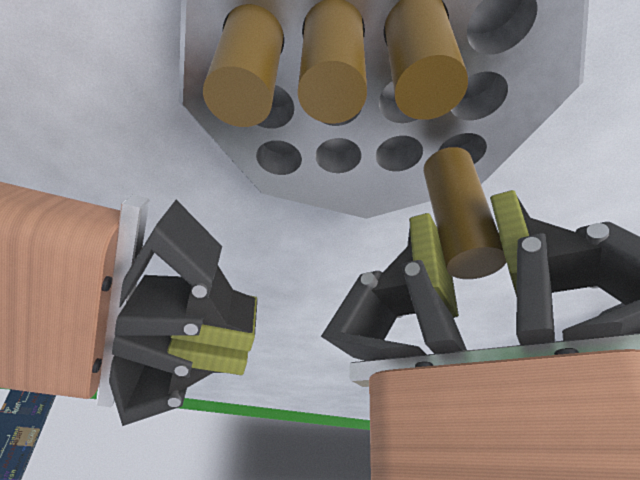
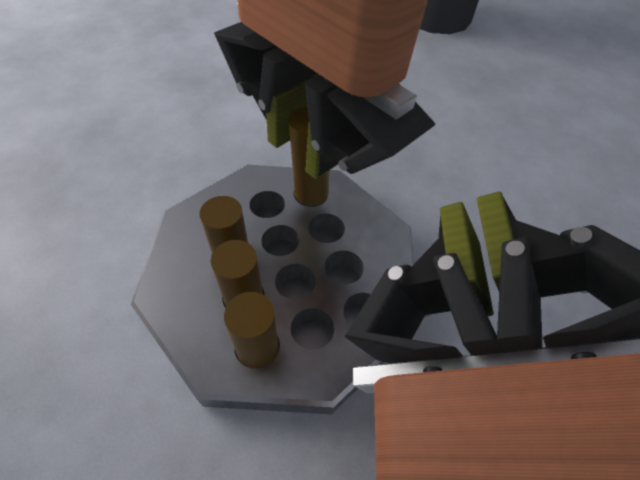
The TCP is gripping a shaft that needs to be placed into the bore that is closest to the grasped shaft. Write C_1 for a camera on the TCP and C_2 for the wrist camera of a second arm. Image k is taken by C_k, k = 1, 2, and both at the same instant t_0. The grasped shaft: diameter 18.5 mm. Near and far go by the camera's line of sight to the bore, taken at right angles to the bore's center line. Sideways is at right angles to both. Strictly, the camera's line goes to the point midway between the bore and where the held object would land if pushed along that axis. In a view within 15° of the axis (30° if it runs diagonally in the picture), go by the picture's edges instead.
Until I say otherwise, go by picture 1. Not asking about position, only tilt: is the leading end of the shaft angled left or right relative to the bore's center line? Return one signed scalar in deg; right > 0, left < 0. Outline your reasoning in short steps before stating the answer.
Leading end at (447, 166)
30 mm back along its center line: (464, 223)
If it were straight, that would be at (461, 225)
The difference has a component of 3.6 px right
At about 3.06 px/mm, that's 3.6 / 3.06 = 1.2 mm
Its back end leans asin(1.2 / 30) = 2° that way, so its leading end points left
Answer: -2

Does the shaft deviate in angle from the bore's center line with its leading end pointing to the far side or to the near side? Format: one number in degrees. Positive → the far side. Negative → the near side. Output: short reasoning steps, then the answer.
Leading end at (447, 166)
30 mm back along its center line: (464, 223)
If it were straight, that would be at (461, 225)
The difference has a component of 1.2 px to the near side
At about 1.67 px/mm, that's 1.2 / 1.67 = 0.7 mm
Its back end leans asin(0.7 / 30) = 1° that way, so its leading end points to the far side
Answer: 1

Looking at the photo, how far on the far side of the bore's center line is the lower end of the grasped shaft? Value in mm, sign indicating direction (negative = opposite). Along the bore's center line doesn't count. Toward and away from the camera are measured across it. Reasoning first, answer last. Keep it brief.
Picture 1: leading end at (447, 166), bore at (461, 152)
Picture 2: leading end at (311, 192), bore at (311, 193)
Let g be the gap along the axis, d the offset away from picture 1's camera, and s the offset to the right in picture 1
s ≈ -6.5 mm
In picture 1 it looks 3.4 mm out along the axis: 0.7 g + 0.71 d + 0.02 s = 3.4
In picture 2 it looks 0.4 mm across the axis (right is positive): 0.74 d - 0.67 s = 0.4
Solving: g = 10.5 mm, d = -5.3 mm
Answer: -5.3

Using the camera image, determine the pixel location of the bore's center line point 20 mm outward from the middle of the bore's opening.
(471, 187)

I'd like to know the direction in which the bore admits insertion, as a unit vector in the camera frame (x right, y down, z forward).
[0.03, -0.82, 0.57]

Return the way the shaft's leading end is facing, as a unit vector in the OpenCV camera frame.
[0.01, -0.79, 0.61]

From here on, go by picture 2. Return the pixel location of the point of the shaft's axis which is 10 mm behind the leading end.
(311, 179)

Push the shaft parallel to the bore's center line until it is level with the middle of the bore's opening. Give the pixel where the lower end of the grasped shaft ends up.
(311, 205)

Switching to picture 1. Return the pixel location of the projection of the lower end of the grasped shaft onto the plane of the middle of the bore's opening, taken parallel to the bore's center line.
(442, 148)
